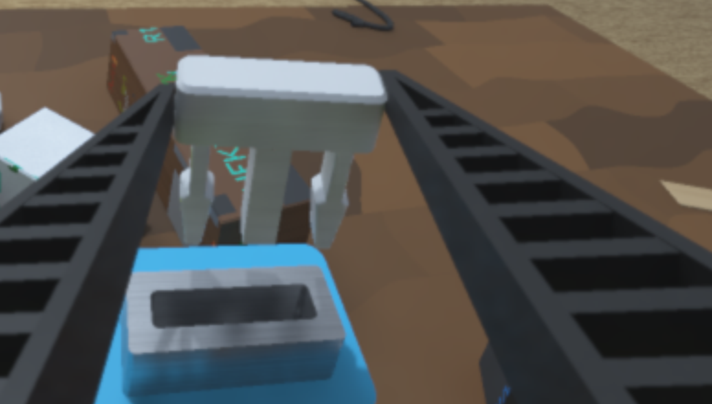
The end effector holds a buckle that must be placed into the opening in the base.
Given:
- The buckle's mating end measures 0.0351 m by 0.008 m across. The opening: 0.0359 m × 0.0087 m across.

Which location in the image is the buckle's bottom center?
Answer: (257, 230)
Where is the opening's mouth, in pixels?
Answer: (234, 304)
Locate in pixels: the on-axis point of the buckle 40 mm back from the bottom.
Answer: (280, 87)
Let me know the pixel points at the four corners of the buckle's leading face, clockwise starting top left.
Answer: (186, 212), (325, 218), (331, 249), (184, 243)
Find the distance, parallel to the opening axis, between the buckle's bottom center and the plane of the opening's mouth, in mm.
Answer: 12.9 mm
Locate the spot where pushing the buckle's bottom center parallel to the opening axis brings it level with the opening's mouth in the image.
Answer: (247, 273)
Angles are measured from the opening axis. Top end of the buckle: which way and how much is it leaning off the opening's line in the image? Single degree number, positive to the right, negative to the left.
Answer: -3°
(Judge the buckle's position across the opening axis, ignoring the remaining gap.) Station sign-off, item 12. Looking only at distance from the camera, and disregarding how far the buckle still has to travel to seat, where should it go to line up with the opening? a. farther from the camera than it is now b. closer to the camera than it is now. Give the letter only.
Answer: b
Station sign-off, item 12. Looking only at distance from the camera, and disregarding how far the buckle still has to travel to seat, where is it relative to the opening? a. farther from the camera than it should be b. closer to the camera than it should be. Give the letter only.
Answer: a
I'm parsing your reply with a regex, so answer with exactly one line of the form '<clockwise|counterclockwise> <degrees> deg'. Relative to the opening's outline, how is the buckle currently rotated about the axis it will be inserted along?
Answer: clockwise 9 deg
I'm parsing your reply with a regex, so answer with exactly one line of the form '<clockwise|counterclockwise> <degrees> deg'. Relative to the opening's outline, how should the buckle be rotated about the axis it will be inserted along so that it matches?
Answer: counterclockwise 9 deg
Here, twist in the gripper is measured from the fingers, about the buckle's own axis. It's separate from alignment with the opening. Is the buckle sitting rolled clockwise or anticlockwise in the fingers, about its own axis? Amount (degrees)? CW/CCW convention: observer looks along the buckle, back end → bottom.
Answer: anticlockwise, 3 degrees
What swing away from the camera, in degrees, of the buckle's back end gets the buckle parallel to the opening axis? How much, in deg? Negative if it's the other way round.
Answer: 7
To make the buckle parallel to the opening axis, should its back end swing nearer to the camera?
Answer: no
